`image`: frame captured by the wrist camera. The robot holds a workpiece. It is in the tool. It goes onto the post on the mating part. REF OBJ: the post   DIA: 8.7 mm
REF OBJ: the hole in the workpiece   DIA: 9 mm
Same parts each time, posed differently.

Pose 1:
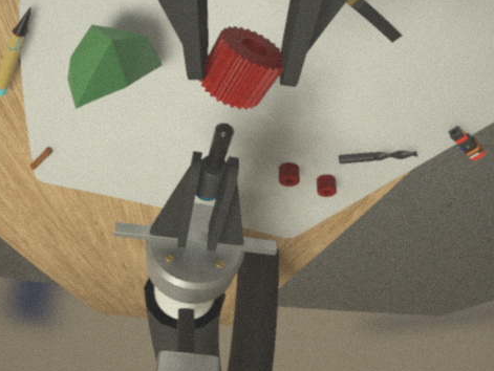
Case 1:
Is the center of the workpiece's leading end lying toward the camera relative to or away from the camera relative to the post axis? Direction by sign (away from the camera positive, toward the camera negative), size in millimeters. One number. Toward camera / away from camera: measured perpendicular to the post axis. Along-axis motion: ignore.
-7

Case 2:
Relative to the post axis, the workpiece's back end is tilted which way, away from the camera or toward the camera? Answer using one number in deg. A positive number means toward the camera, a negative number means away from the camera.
-6

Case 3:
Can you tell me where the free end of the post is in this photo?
(225, 127)

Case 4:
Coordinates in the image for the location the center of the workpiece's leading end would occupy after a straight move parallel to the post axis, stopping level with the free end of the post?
(215, 138)

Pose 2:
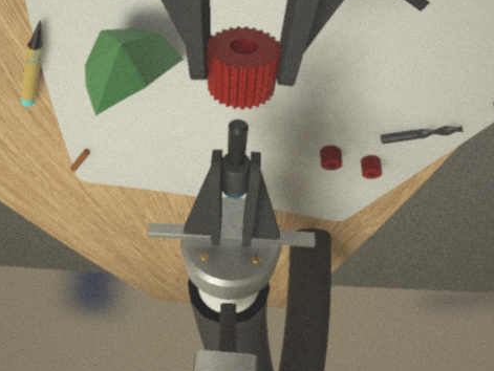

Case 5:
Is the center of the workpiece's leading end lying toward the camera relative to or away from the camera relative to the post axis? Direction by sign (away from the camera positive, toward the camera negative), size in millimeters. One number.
0

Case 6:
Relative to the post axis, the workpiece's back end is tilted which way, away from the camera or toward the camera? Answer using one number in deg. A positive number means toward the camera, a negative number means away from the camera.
0

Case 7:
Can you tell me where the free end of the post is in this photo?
(238, 124)

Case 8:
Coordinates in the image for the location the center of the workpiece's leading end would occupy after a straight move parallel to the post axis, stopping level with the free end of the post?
(238, 124)

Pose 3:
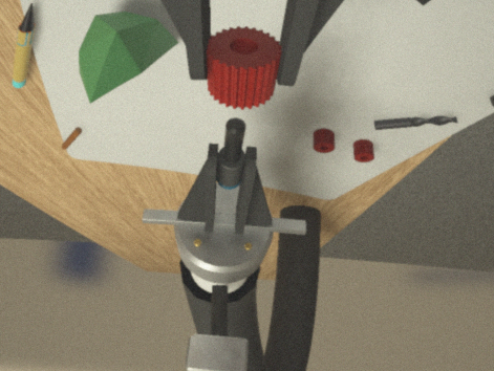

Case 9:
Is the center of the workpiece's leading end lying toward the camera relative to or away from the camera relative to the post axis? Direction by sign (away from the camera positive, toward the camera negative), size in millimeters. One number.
+1

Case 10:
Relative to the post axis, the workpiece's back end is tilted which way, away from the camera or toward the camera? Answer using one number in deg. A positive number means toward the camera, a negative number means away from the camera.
-5

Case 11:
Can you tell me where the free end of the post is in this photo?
(236, 123)

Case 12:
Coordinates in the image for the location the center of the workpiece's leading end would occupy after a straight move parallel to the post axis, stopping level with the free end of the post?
(236, 121)

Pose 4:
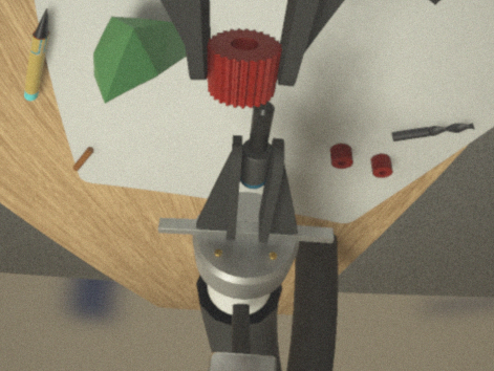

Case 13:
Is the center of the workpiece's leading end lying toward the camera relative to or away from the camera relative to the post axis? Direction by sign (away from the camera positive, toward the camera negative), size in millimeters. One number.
-4

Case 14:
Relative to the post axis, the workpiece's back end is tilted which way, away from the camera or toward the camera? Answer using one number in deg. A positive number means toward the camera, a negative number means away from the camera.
-7

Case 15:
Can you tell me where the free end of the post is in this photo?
(264, 105)

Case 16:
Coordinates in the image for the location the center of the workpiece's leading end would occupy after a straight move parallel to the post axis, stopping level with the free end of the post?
(239, 108)

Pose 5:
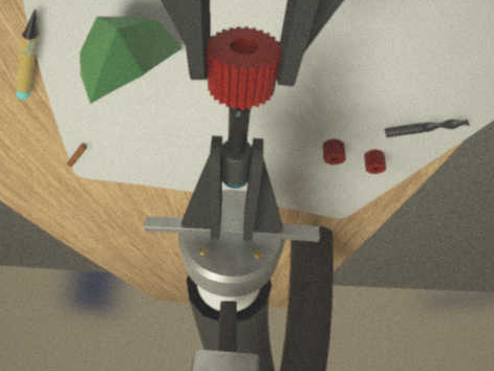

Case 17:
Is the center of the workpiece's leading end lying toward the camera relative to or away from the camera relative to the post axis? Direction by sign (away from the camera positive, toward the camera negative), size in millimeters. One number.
0

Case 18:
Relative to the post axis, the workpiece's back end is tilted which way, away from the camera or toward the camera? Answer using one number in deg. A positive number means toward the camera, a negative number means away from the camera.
0

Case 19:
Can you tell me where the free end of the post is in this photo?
(239, 106)

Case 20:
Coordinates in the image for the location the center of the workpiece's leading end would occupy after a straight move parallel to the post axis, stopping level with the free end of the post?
(239, 106)

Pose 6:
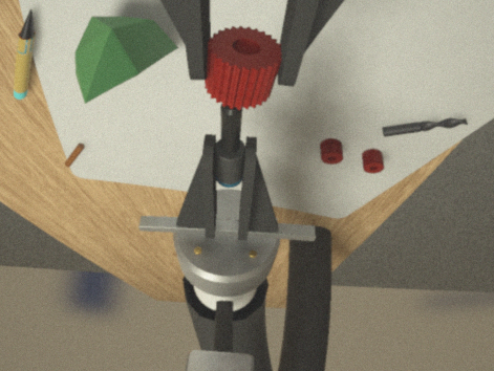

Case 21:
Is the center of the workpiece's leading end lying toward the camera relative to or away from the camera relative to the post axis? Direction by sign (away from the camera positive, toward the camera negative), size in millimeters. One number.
0

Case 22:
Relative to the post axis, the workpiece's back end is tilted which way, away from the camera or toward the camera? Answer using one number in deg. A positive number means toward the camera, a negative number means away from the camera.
0

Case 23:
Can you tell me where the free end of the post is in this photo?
(231, 104)

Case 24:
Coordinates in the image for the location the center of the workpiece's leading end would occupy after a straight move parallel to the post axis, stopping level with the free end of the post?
(237, 104)

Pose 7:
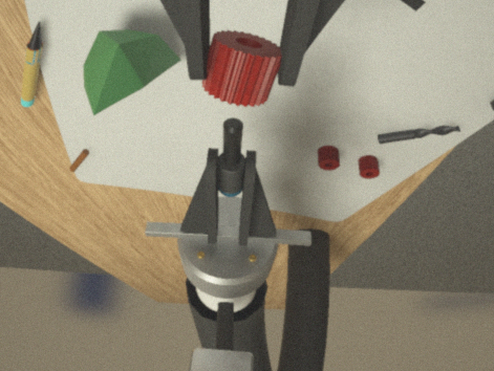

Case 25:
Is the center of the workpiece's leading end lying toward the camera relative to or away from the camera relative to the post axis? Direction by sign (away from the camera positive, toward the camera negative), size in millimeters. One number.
-4

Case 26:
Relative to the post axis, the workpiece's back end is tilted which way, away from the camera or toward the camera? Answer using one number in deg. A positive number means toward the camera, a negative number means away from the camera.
-18

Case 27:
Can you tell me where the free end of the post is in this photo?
(233, 122)

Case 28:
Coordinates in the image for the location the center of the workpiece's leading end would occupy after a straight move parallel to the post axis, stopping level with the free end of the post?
(233, 130)

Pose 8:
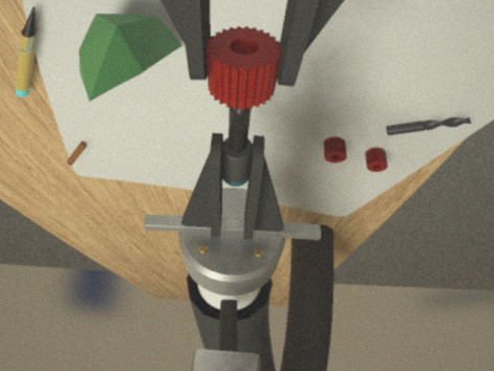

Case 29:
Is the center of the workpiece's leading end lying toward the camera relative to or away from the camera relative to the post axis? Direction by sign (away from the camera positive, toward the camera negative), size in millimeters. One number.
0

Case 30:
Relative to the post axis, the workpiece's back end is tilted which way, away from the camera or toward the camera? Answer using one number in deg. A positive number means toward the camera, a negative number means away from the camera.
0

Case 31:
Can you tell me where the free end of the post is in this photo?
(240, 103)

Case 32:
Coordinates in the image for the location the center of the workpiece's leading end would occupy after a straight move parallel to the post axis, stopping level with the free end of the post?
(240, 102)
